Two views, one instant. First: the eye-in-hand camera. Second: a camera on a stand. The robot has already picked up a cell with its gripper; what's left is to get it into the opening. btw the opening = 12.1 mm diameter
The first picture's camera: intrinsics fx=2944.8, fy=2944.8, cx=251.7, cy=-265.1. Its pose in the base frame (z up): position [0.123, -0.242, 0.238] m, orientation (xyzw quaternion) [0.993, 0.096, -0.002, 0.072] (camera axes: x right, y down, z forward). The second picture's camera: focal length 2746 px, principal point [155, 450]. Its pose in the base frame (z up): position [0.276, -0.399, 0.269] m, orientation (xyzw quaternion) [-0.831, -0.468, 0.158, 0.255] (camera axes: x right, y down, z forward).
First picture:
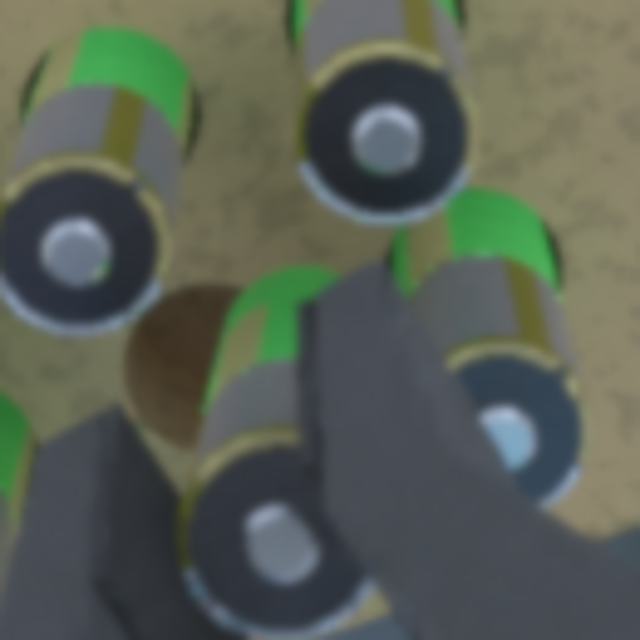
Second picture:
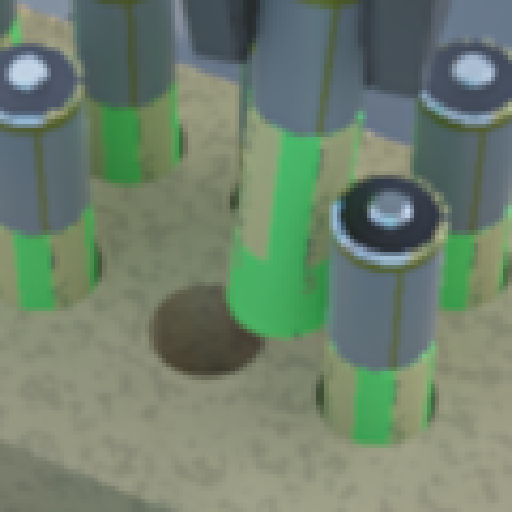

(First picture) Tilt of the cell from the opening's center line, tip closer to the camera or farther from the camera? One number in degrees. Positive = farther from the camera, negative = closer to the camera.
7

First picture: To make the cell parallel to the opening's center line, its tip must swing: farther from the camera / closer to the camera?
Closer

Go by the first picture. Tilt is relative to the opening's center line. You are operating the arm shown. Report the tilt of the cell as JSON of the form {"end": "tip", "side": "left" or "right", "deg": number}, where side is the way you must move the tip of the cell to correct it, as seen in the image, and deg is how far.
{"end": "tip", "side": "left", "deg": 2}

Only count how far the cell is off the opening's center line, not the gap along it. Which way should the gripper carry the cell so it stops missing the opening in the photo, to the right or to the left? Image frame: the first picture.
It should carry it to the left.

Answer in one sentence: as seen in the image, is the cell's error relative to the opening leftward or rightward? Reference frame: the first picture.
Its error is rightward.

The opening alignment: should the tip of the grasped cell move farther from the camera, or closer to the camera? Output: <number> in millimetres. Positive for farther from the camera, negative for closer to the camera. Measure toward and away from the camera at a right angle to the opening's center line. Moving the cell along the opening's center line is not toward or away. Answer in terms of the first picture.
4

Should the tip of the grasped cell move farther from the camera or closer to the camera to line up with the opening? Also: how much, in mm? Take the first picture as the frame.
4 mm farther

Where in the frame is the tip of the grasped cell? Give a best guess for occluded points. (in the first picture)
[304, 345]

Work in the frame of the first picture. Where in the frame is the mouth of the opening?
[211, 368]

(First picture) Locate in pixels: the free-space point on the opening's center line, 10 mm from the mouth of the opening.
[206, 424]

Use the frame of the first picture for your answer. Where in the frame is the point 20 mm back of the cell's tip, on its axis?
[295, 420]

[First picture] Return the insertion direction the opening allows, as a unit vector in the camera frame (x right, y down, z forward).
[0.02, -0.14, 0.99]

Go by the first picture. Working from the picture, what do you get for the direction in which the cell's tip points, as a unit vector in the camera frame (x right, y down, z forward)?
[0.04, -0.01, 1.00]

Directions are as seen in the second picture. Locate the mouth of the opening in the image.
[207, 330]

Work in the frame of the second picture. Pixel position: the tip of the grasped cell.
[280, 302]

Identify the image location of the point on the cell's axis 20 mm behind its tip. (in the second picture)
[300, 153]

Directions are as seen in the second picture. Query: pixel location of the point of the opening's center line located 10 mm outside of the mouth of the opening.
[206, 268]

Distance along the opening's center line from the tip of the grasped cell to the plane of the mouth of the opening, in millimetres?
7 mm

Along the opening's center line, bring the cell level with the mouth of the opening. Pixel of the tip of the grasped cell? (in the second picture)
[279, 344]

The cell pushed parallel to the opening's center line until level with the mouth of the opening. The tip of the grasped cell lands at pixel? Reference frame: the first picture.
[304, 309]

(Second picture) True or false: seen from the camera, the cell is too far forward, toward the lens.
True
